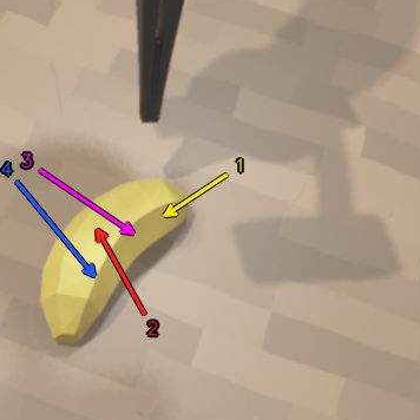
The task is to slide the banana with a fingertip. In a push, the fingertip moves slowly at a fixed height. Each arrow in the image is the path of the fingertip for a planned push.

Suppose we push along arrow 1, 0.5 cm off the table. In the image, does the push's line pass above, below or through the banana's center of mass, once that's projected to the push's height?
Through it

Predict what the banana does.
It slides along with almost no turn.
